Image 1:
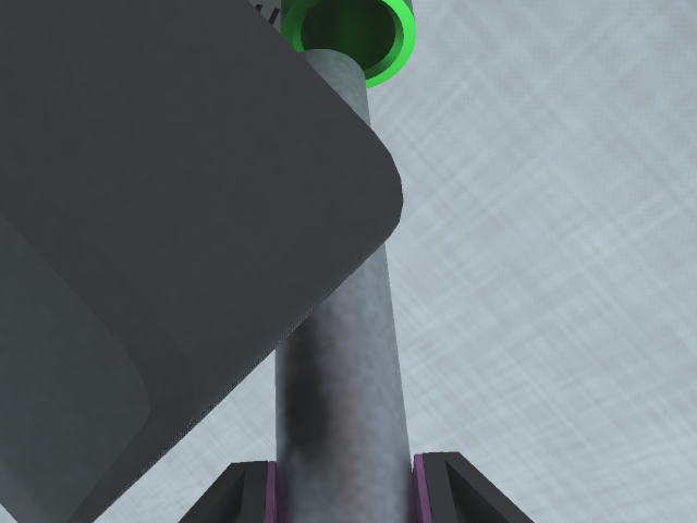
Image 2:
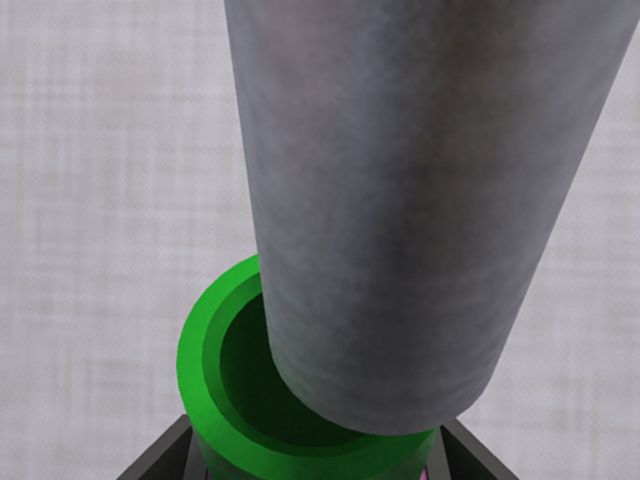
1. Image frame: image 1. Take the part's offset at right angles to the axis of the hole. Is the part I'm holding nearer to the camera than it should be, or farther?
It's farther than it should be.
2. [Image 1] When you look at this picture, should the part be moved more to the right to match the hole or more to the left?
right
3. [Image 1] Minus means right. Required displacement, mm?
-5 mm
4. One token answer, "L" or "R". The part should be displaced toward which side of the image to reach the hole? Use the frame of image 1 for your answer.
R
